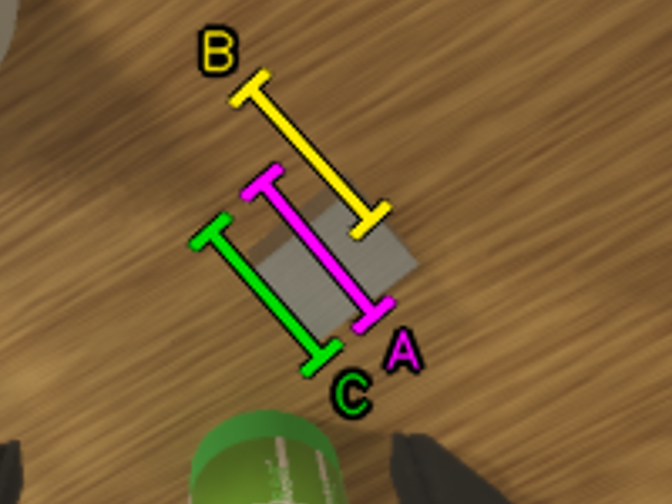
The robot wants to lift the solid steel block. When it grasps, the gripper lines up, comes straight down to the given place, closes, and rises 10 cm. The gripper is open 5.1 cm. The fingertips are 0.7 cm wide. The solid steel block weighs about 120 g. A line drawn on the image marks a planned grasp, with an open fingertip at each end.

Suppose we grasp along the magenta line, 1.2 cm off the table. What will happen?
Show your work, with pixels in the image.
Open fingertips: (262, 182) and (373, 315)
Way in: clear.
The fingers overlap it by 0.4 cm from their tips.
Width at the pads: 2.8 cm
Once gripped, the pads press on it head-on.
Weight: about 120 g
Center of mass: (330, 257), 0.1 cm horizontally from the middle of where it's gripped
The pads can hold that.
Answer: It's held firmly, and lifts cleanly.
